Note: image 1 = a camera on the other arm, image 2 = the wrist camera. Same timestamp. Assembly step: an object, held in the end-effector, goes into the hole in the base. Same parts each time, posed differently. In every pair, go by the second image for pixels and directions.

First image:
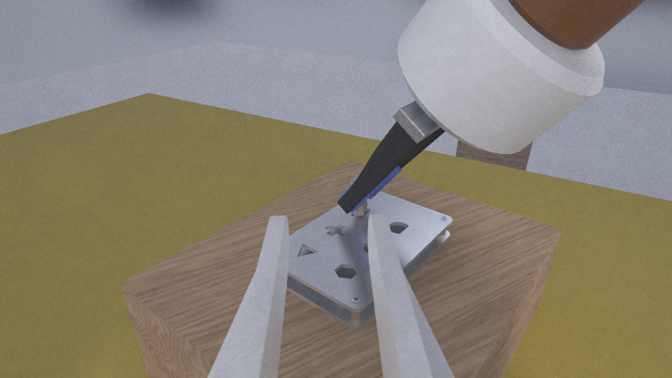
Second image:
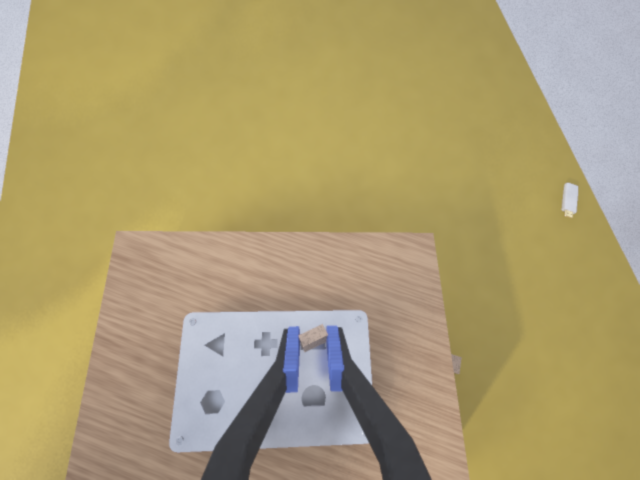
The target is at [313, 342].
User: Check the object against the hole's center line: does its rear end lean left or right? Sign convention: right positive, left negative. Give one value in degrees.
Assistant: -3
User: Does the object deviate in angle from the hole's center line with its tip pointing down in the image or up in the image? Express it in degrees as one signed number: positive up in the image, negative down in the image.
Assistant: -8
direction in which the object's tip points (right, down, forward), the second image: [-0.02, 0.45, 0.89]

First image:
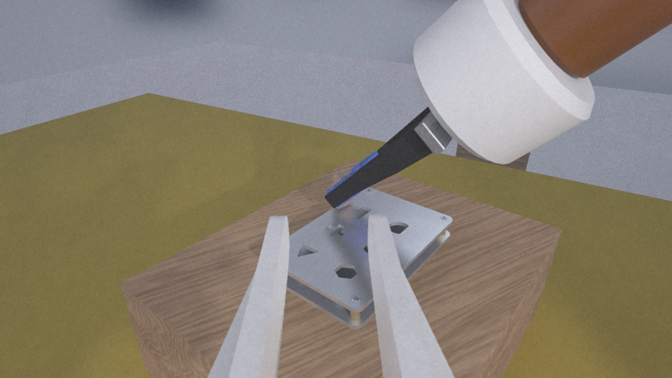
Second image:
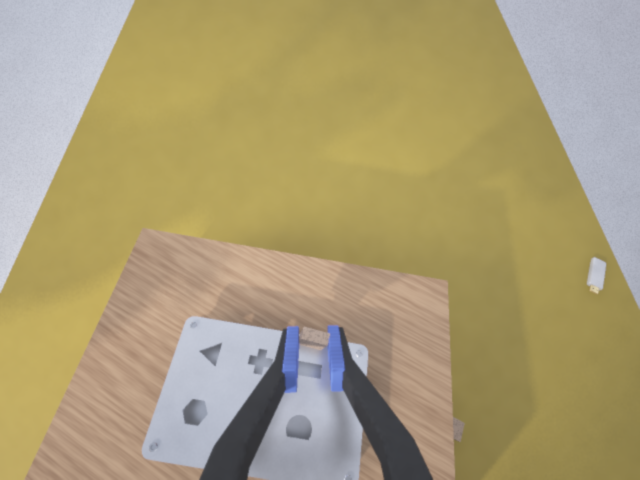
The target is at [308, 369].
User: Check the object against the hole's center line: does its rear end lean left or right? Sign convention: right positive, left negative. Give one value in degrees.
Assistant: 4
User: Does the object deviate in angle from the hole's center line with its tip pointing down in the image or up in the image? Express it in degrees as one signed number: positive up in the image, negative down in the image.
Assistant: 1
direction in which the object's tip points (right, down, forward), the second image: [-0.16, 0.42, 0.89]

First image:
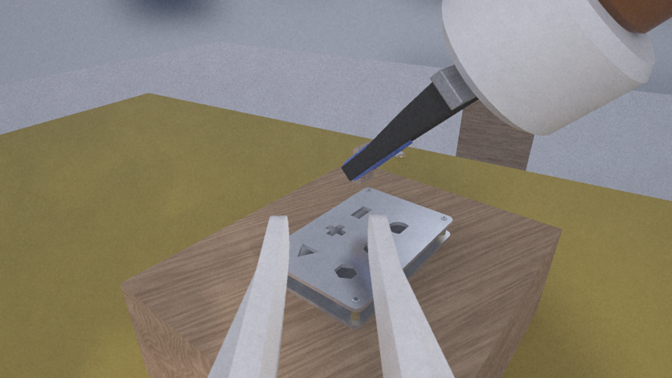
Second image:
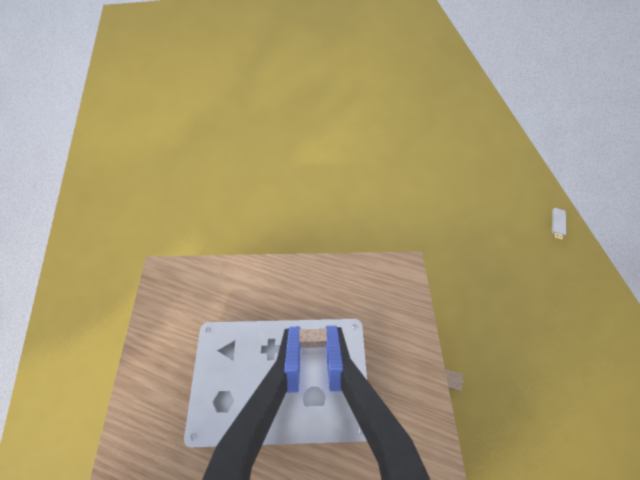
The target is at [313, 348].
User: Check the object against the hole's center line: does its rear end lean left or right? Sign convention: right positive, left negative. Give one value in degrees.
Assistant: 0
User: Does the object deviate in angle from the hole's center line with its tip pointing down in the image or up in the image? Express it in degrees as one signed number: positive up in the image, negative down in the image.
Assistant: 0
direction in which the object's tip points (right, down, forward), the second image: [-0.02, 0.45, 0.89]

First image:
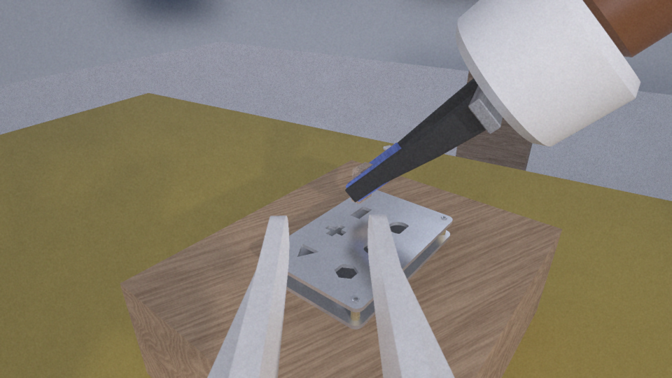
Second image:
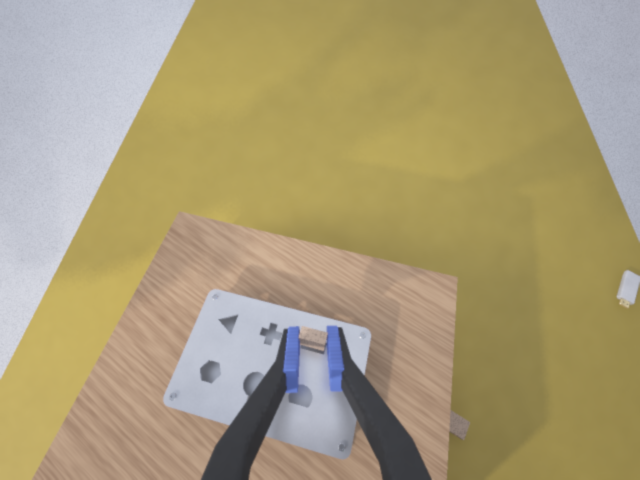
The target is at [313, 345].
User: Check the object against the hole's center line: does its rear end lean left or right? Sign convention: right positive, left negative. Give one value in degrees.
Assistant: 0
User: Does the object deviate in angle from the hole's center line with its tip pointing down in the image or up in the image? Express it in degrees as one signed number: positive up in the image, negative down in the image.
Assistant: 0
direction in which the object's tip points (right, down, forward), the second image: [-0.02, 0.45, 0.89]

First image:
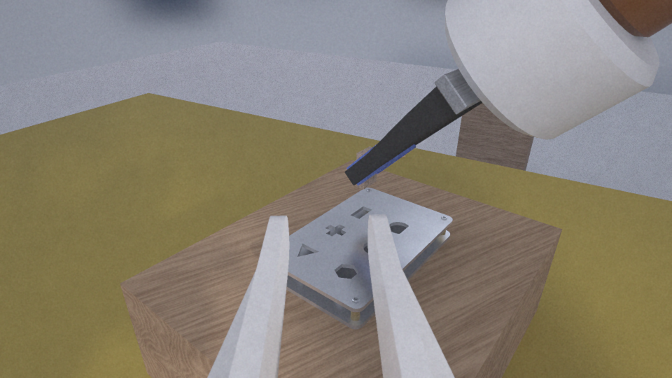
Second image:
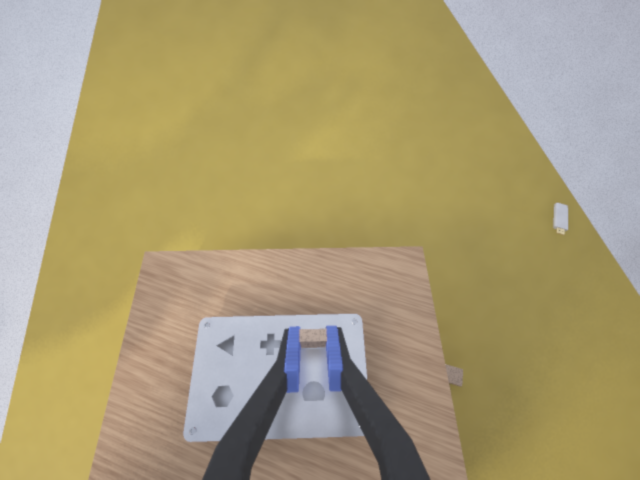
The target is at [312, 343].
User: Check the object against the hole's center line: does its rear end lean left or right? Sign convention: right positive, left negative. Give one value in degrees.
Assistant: 0
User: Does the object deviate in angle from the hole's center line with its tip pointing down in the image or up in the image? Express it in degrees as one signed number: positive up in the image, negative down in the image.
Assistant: -1
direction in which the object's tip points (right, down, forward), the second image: [-0.02, 0.45, 0.89]

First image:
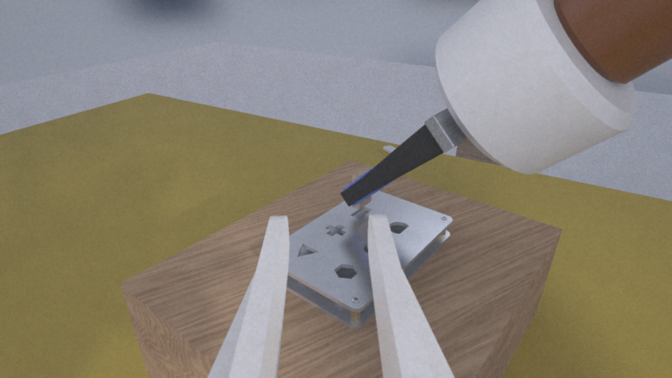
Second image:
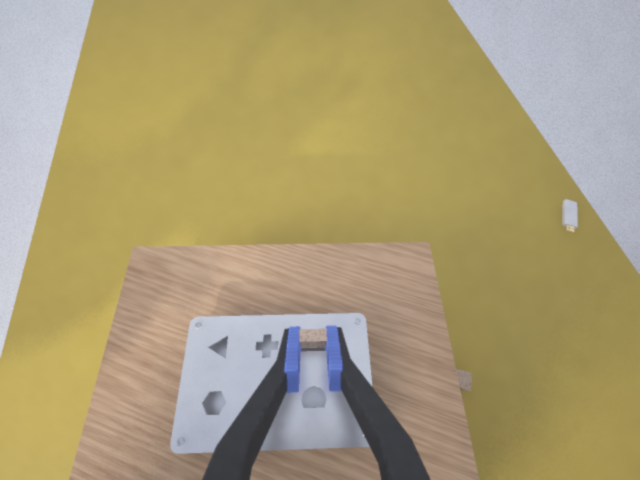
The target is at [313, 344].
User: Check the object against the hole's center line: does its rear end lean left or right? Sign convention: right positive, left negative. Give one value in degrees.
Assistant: 0
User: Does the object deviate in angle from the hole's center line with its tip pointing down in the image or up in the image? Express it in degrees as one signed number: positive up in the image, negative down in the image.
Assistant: 0
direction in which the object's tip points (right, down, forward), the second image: [-0.02, 0.45, 0.89]
